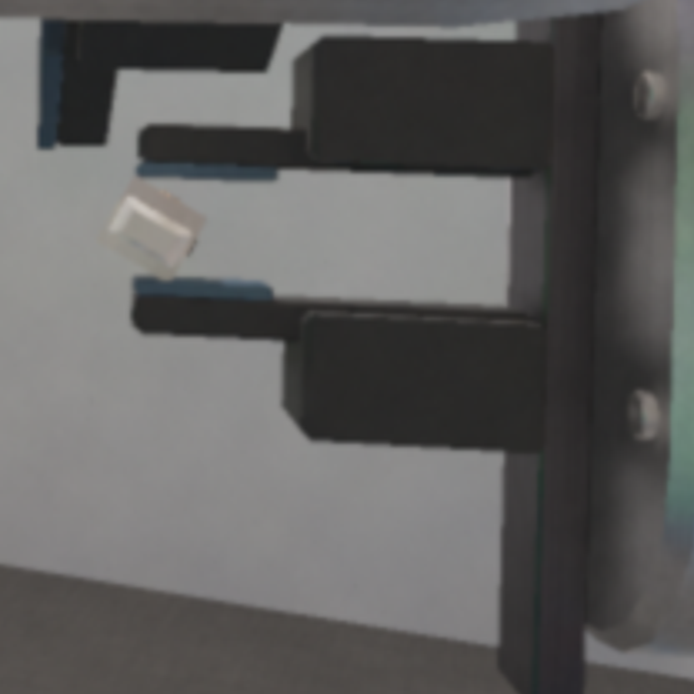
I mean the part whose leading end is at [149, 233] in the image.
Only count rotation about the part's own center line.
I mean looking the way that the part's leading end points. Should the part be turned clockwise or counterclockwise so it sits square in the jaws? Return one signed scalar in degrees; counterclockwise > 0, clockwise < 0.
-28
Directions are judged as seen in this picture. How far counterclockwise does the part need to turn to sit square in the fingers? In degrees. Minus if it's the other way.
28
